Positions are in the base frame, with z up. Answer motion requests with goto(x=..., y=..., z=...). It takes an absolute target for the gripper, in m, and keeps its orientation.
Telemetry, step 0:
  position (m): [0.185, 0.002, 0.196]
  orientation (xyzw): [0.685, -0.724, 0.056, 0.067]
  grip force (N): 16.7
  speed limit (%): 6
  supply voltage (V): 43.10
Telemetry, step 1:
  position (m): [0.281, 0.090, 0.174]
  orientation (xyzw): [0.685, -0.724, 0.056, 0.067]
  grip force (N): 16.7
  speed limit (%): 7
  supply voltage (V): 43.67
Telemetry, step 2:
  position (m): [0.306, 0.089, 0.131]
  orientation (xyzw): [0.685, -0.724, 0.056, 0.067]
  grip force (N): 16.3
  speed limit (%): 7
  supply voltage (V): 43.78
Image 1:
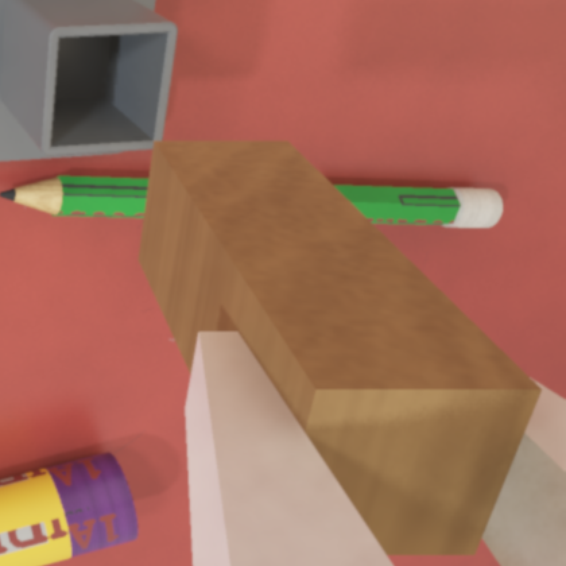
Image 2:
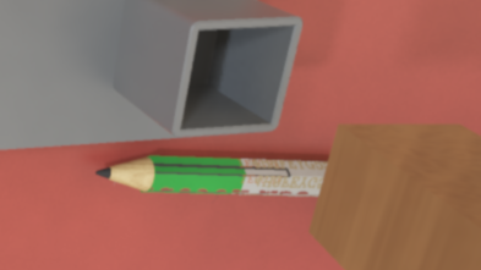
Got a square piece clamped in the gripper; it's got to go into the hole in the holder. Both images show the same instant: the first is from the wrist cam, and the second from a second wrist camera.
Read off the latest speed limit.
7%
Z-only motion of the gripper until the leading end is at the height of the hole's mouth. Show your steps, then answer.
Now at [0.306, 0.089, 0.131]
Move by [0.000, 0.000, -0.046]
x: 0.306 + 0.000 = 0.306
y: 0.089 + 0.000 = 0.089
z: 0.131 - 0.046 = 0.085
Answer: goto(x=0.306, y=0.089, z=0.085)
